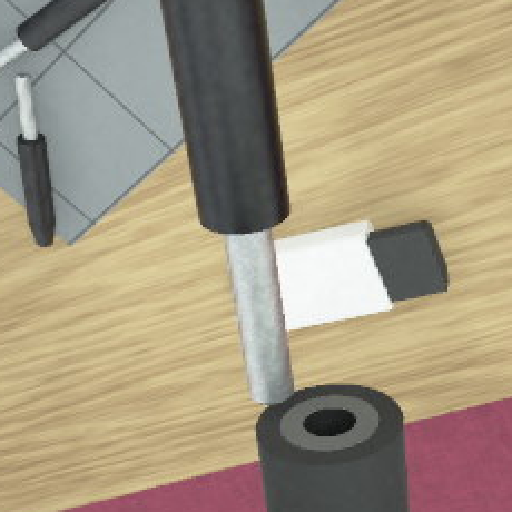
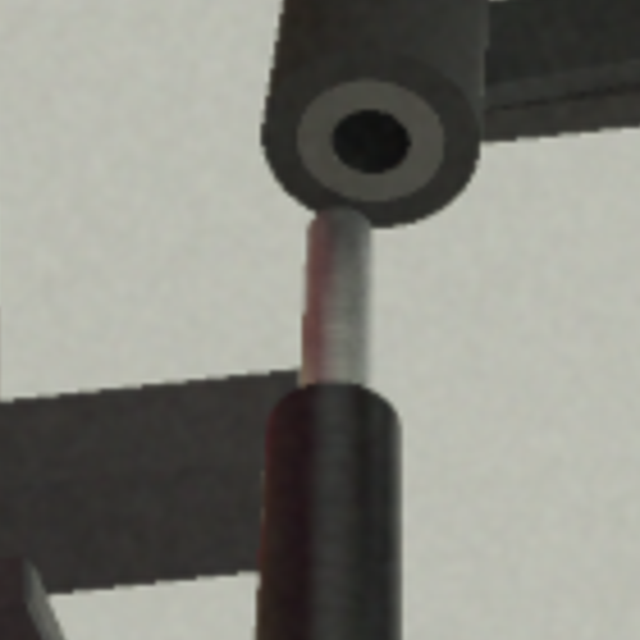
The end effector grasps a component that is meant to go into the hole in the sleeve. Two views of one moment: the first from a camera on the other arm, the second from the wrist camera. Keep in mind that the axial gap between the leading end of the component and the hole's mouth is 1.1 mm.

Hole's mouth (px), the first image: [329, 422]
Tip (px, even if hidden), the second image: [340, 228]
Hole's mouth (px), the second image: [370, 141]
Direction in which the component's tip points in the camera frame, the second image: [-0.02, -0.66, 0.75]
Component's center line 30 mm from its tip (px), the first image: [222, 67]

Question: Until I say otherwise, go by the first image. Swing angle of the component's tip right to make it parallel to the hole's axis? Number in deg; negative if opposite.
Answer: -1

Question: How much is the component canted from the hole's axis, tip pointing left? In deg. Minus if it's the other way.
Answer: -1
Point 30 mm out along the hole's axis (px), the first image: [295, 83]

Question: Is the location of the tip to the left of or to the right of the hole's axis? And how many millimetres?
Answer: Left, 5 mm

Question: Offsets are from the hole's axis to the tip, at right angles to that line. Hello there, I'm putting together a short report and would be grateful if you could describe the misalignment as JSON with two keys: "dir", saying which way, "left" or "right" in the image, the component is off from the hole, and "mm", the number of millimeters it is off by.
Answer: {"dir": "left", "mm": 5}
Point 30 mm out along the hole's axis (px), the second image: [333, 499]
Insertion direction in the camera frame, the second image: [0.03, -0.66, 0.75]
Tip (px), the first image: [273, 396]

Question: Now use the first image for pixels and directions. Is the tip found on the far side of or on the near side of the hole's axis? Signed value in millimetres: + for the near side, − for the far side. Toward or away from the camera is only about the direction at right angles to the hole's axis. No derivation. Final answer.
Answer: -4

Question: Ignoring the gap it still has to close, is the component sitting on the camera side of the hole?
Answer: No

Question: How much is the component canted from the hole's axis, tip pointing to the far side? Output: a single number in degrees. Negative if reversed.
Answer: 3

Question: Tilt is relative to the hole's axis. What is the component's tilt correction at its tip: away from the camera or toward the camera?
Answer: The tip needs 3° toward the camera.
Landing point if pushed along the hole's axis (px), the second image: [341, 217]
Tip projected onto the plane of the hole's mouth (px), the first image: [274, 406]

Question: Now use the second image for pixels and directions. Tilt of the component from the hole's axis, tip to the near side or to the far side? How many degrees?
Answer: 0°

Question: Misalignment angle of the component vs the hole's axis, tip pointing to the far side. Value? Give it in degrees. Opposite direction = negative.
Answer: 0
